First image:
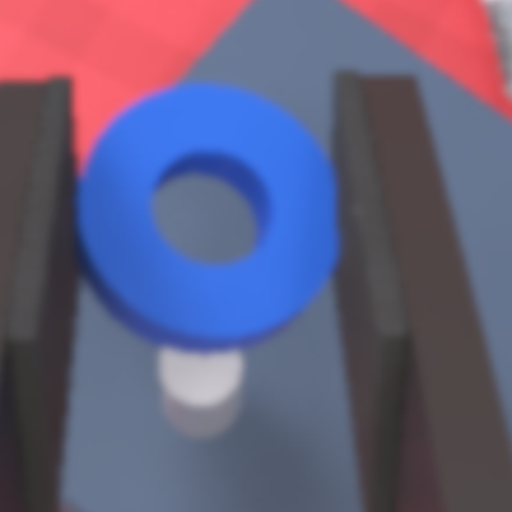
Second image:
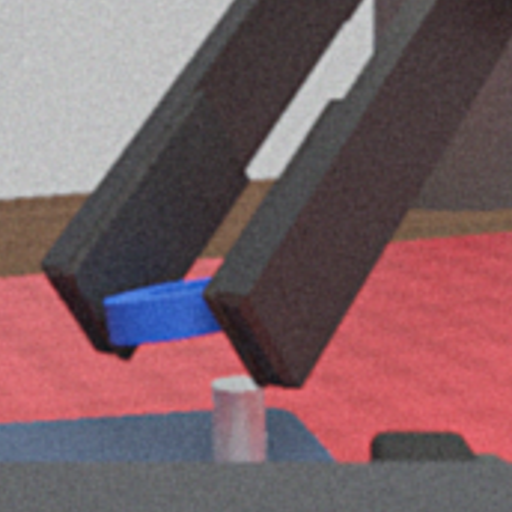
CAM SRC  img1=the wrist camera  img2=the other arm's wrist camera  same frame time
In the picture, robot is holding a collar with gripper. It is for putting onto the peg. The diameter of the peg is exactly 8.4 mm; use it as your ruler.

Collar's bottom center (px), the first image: (199, 230)
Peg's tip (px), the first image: (200, 365)
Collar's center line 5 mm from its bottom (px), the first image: (209, 212)
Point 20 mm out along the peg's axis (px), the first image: (198, 308)
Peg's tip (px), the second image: (238, 383)
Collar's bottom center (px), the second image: (192, 328)
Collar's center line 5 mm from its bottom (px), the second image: (187, 296)
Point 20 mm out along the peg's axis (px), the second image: (235, 259)
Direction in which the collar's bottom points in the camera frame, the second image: [0.17, 0.98, -0.01]
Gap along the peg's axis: 10.9 mm
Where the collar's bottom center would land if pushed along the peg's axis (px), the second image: (194, 398)
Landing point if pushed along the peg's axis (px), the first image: (200, 265)
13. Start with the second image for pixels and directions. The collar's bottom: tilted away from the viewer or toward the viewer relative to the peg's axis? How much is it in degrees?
7.1° toward
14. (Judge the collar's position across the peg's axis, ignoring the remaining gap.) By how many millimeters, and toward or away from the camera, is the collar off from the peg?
8.2 mm toward the camera.
